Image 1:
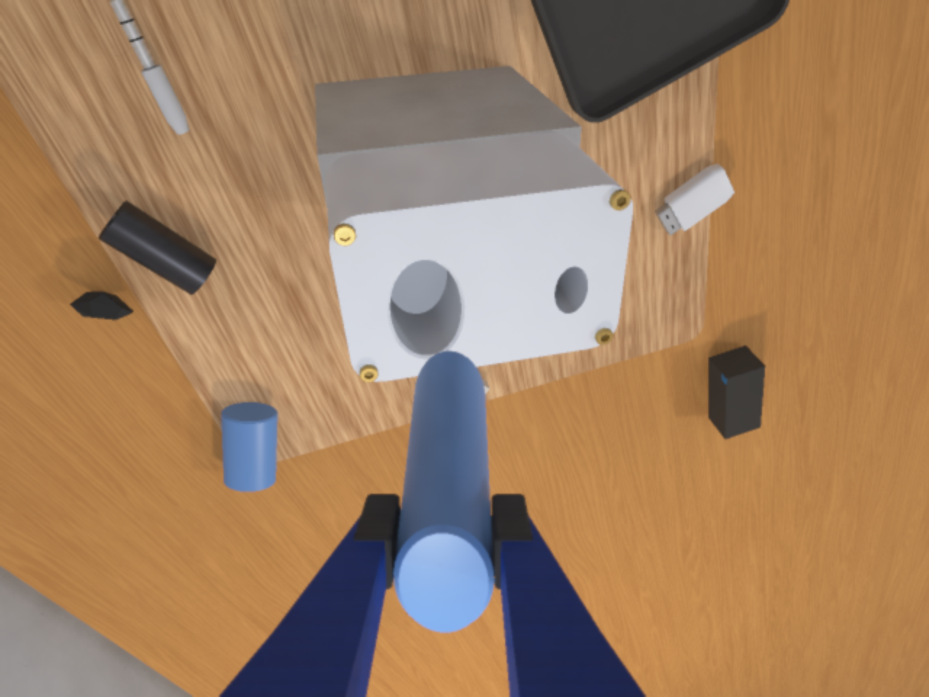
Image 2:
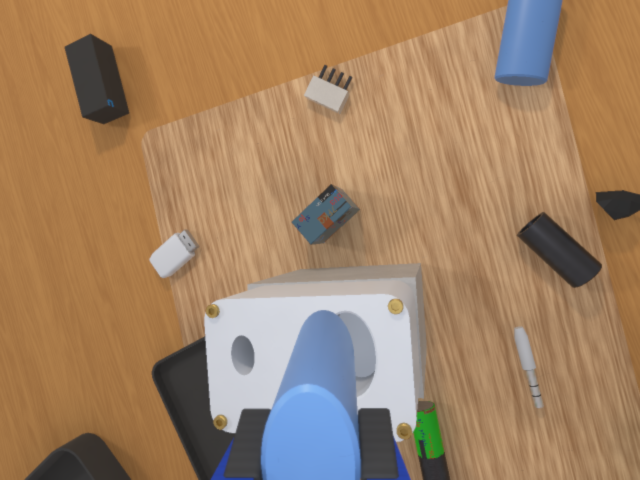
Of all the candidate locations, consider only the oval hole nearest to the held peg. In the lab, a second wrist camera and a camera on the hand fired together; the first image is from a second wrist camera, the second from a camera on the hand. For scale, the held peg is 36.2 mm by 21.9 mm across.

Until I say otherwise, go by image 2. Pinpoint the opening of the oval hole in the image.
(348, 355)
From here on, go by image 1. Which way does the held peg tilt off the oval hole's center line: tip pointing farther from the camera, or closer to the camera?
farther
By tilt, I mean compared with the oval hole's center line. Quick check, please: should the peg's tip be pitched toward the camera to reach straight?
Yes
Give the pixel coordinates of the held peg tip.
(449, 397)
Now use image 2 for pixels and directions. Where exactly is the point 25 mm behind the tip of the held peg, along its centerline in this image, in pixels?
(321, 384)
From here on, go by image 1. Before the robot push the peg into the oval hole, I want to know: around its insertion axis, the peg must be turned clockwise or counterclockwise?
Counterclockwise
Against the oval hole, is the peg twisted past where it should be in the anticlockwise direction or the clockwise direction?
clockwise
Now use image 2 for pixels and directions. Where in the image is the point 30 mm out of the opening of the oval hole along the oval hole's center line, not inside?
(332, 377)
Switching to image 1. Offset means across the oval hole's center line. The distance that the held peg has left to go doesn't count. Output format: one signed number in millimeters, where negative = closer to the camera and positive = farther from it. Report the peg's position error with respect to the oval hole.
9.8
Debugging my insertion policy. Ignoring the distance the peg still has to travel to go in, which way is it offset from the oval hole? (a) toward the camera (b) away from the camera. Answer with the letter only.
b
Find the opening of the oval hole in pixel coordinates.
(426, 311)
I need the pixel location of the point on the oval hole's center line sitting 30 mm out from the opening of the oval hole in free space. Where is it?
(441, 364)
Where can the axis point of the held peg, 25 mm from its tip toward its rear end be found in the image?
(448, 452)
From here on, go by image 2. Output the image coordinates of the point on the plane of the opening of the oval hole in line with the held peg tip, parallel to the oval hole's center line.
(343, 334)
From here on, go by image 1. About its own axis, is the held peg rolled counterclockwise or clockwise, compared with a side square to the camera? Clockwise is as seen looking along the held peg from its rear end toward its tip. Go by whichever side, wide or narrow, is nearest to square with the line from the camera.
counterclockwise
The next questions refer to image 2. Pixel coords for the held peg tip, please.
(325, 356)
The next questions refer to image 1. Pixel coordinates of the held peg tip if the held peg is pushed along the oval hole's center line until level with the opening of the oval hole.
(432, 334)
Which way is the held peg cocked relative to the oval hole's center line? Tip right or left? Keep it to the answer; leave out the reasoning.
right
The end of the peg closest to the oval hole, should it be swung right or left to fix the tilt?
It should be swung left.
